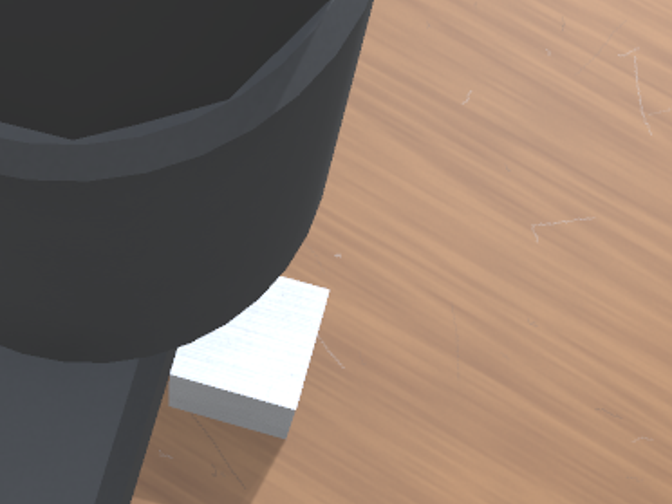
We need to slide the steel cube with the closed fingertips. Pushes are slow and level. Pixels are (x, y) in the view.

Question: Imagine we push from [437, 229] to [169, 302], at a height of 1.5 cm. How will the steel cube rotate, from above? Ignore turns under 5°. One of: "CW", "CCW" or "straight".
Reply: CCW
